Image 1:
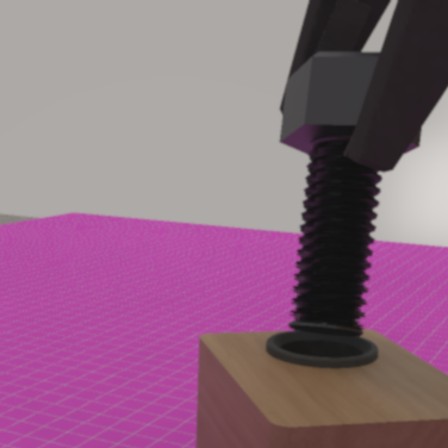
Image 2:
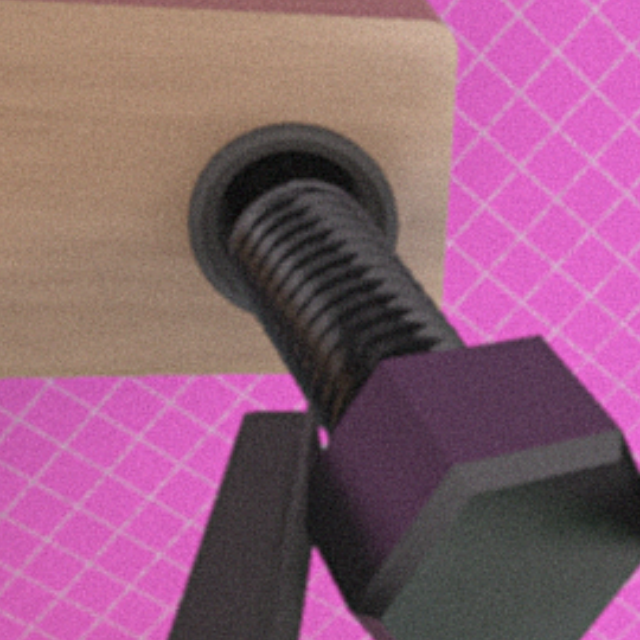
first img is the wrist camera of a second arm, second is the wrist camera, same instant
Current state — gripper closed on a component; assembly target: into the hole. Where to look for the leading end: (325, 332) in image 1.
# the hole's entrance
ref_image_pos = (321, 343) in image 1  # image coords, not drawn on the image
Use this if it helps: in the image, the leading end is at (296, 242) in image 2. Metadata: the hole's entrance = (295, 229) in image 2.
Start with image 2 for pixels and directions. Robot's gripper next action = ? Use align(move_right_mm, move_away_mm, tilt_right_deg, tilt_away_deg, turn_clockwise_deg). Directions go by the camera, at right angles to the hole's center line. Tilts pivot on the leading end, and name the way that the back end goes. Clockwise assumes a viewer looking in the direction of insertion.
align(0.1, -0.6, -15, -12, 0)
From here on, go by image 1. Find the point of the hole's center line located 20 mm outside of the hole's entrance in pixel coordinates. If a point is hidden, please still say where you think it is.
(327, 267)
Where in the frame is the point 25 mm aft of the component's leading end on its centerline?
(336, 236)
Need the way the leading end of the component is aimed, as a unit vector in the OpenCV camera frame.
[-0.12, 0.99, -0.02]
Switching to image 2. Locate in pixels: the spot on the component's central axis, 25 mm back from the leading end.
(365, 343)
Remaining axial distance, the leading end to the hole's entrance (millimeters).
3 mm
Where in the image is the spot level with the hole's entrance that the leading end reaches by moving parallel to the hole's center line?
(295, 234)
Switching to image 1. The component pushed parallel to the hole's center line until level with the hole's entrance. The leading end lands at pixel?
(324, 343)
